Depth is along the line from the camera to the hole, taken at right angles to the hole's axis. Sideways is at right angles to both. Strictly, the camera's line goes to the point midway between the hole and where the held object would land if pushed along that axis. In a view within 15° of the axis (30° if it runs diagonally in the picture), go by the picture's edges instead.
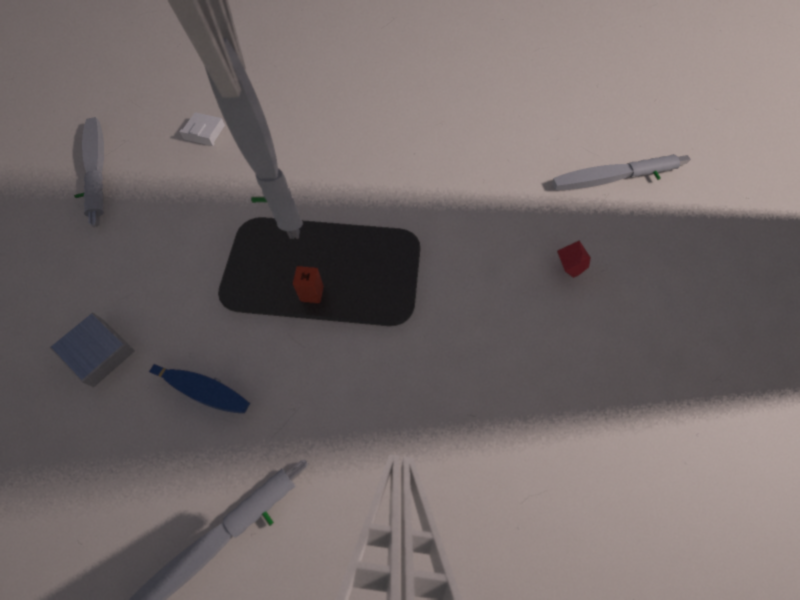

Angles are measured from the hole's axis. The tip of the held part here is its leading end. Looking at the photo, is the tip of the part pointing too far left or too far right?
It's pointing too far right.
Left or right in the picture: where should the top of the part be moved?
Right
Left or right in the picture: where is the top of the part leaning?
Left
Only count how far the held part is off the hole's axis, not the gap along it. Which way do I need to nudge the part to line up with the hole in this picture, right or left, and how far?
Left, 2.1 mm
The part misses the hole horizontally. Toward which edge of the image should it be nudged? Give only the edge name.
left
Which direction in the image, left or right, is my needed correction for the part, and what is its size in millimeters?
Left, 2.1 mm
